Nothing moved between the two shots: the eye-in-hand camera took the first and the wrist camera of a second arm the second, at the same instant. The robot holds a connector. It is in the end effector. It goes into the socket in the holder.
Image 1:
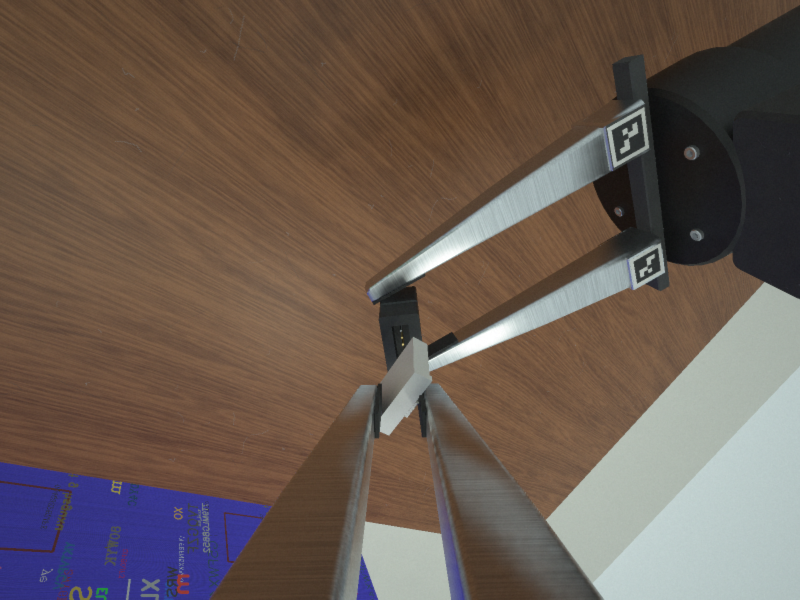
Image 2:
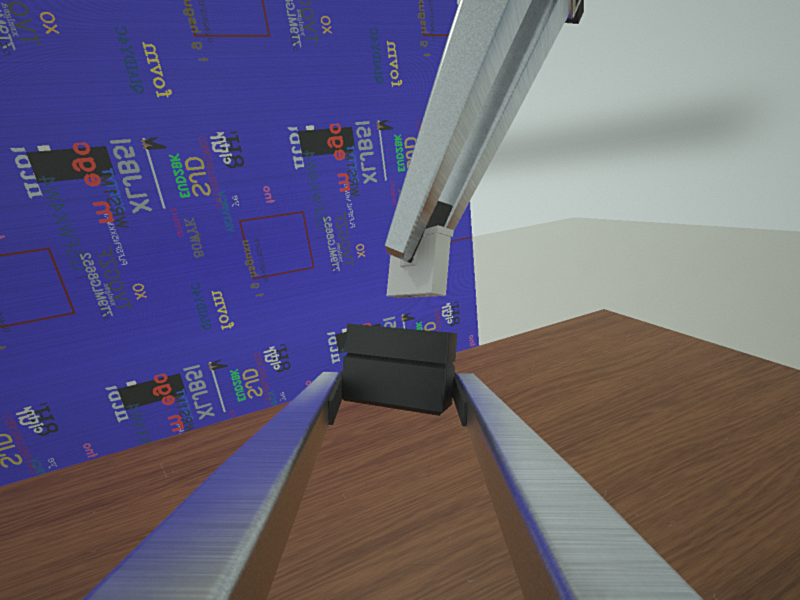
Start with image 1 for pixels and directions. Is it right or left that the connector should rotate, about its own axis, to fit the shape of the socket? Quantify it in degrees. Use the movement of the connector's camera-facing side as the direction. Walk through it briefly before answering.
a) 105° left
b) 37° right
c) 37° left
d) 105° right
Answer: Across its leading end, its midline runs from [395, 361] to [408, 368]
Matched to the socket, that would run from [394, 365] to [409, 364]
So it's rolled about 37° right
=> c
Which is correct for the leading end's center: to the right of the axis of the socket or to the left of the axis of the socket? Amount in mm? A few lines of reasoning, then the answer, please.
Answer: Leading end at [401, 364], socket at [403, 353]
Gap along the axis ≈ 10.5 mm
Pushed straight in, it lands at [401, 347]
Its miss has a component of 2.1 px left
Scale that way ≈ 2.69 px/mm
Offset = 2.1 / 2.69 = 0.8 mm
=> left, 0.8 mm
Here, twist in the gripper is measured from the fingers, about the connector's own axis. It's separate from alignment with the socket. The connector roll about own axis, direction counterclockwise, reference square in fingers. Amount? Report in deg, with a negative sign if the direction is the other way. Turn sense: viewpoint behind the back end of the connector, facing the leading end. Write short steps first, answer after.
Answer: Across its leading end, its midline runs from [395, 361] to [408, 368]
Square in the fingers, that would run from [394, 364] to [409, 364]
So it's rolled about 31° clockwise
=> -31
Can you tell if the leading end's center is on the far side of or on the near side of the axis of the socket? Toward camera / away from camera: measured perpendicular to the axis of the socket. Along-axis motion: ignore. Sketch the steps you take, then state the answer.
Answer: Image 1: leading end at [401, 364], socket at [403, 353]
Image 2: leading end at [414, 296], socket at [402, 328]
Let g be the gap along the axis, d the offset away from image 1's camera, and s the offset to the right in image 1
s ≈ -0.8 mm
In image 1 it looks 3.9 mm out along the axis: 0.58 g + 0.82 d = 3.9
In image 2 it looks 10.5 mm out along the axis: 1.0 g = 10.5
Solving: g = 10.5 mm, d = -2.7 mm
=> near side
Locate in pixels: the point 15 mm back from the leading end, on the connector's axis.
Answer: [401, 394]
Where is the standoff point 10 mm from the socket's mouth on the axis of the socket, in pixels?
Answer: [404, 370]
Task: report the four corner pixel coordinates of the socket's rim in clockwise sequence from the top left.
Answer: [391, 326], [408, 324], [415, 378], [399, 380]
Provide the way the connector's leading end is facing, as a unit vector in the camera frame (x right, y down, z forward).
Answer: [0.02, -0.47, 0.88]
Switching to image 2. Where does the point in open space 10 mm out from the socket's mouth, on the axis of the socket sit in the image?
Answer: [405, 296]
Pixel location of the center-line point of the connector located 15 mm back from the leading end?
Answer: [418, 249]
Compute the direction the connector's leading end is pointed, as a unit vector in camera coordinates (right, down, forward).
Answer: [-0.09, 0.99, -0.10]
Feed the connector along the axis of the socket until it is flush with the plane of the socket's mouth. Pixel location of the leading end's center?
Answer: [411, 329]
